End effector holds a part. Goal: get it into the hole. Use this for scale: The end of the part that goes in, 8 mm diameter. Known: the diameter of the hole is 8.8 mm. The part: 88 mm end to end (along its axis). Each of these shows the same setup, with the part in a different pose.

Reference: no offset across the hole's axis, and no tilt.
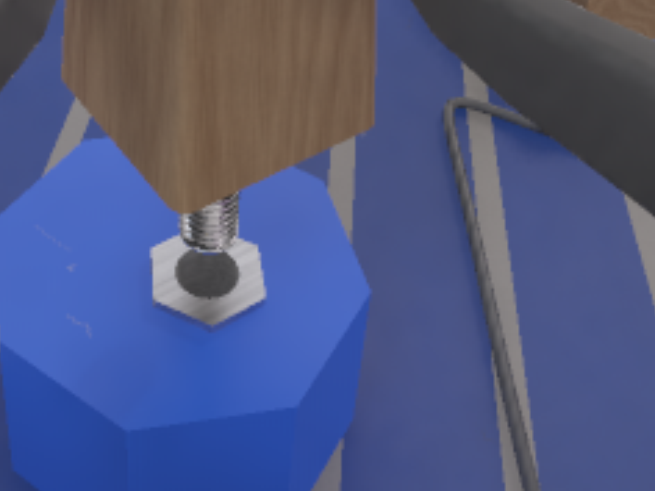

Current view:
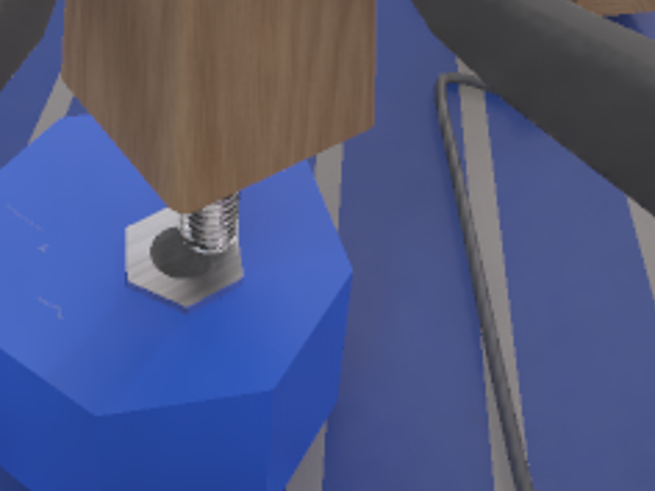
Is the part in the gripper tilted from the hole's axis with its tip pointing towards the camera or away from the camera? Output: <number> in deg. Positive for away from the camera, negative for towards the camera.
-1.0
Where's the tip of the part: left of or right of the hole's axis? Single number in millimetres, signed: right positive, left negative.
3.3
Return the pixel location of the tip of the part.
[208, 232]

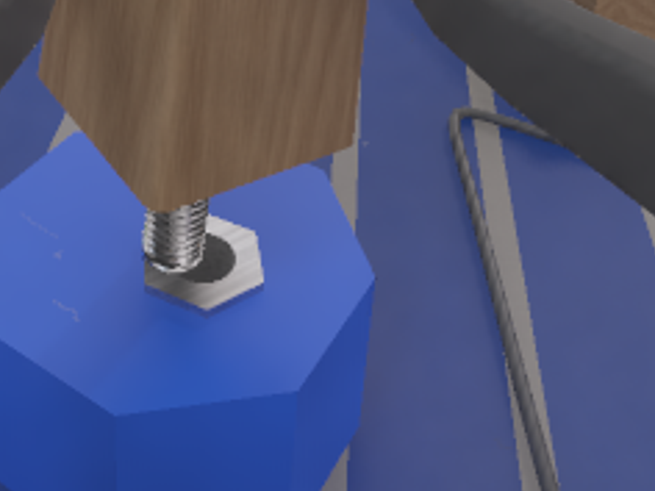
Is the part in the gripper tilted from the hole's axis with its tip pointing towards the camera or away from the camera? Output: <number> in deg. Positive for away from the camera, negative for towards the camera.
-0.5
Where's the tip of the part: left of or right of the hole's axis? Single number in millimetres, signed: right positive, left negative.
-3.9
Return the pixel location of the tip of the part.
[171, 251]

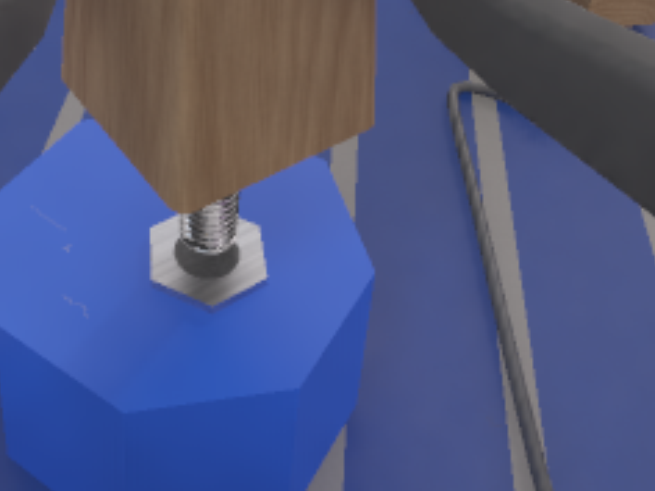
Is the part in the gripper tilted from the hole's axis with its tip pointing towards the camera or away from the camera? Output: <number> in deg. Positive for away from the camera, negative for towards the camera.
0.0
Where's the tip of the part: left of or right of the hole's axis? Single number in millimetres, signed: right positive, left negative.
0.1
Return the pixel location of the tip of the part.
[208, 232]

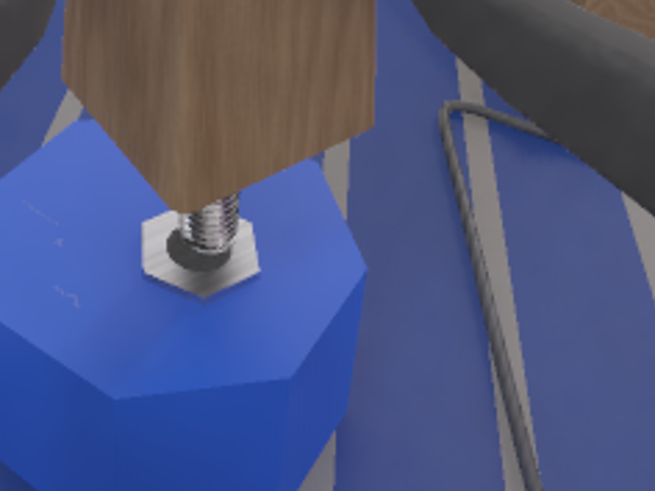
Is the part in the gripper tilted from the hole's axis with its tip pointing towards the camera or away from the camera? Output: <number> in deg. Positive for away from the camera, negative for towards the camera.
3.1
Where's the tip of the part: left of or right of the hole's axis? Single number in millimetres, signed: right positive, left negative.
1.1
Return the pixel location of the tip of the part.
[208, 232]
